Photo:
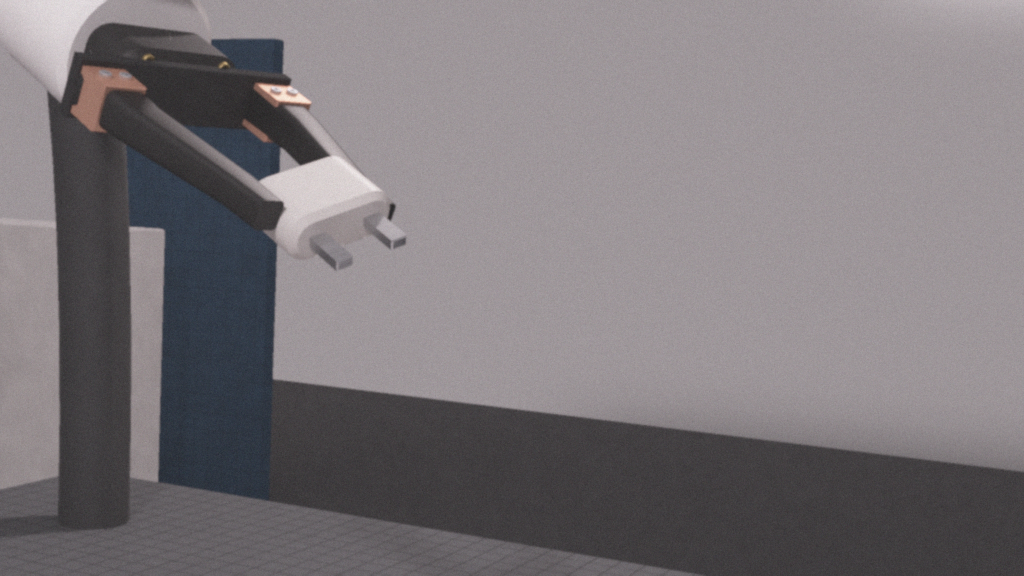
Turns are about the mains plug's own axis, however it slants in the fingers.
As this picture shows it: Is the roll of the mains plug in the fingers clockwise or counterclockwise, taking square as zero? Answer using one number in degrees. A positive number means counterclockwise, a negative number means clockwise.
21.1
